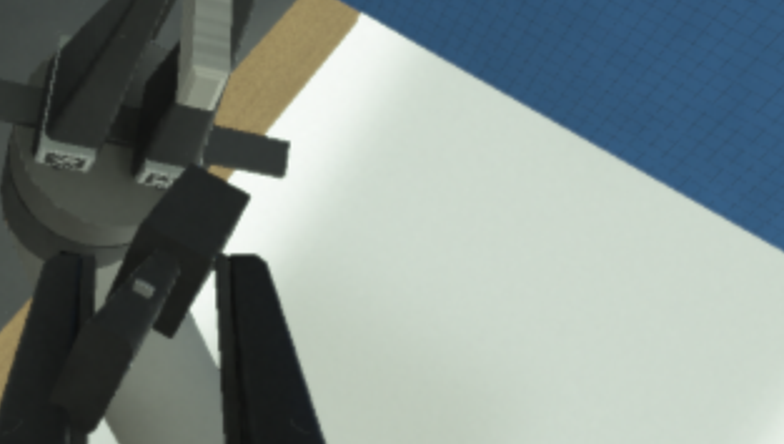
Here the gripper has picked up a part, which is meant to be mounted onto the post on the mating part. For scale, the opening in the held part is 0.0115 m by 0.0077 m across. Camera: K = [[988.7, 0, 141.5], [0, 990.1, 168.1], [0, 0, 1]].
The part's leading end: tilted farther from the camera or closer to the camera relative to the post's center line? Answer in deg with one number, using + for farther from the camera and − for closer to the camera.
28
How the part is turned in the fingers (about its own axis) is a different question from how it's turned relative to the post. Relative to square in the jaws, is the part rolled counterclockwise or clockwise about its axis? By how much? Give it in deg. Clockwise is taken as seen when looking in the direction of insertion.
23 degrees clockwise
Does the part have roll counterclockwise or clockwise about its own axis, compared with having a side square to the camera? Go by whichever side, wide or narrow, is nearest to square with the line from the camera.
Counterclockwise
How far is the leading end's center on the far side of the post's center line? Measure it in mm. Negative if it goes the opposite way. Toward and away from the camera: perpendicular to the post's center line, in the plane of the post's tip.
-5.1
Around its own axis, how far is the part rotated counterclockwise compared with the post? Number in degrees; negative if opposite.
-3
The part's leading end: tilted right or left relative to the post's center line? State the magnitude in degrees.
15 degrees right
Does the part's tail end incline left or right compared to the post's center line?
Left
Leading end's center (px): (203, 214)
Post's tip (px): (202, 93)
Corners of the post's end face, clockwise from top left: (196, 76), (220, 81), (207, 110), (184, 105)
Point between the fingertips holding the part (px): (155, 261)
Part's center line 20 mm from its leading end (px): (164, 270)
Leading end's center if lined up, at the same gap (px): (195, 232)
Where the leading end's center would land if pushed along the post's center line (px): (209, 74)
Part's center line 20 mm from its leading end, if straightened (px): (198, 322)
